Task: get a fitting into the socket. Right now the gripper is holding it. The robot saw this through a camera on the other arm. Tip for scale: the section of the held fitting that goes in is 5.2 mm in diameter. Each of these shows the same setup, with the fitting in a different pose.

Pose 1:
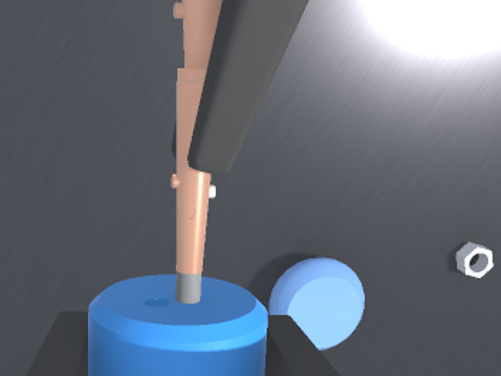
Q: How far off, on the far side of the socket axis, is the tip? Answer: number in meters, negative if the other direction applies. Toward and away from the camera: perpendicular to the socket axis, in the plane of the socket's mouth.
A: 0.0018
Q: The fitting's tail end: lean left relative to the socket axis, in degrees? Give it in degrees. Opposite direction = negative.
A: -1
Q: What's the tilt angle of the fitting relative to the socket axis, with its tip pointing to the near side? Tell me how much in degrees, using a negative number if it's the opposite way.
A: 1
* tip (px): (187, 299)
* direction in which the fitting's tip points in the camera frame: [-0.04, 0.99, 0.15]

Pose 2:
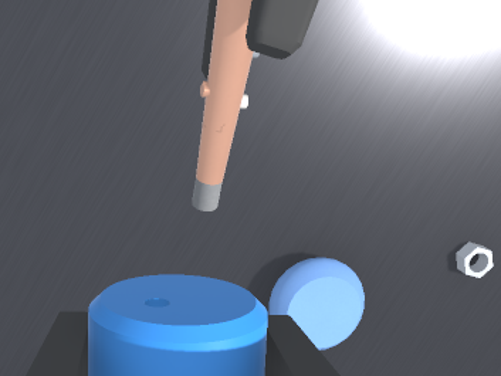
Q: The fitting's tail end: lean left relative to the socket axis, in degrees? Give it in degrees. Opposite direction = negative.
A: -6
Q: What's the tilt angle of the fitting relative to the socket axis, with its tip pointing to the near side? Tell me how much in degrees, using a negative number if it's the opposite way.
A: -21
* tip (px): (204, 204)
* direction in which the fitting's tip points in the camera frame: [-0.13, 0.86, 0.50]
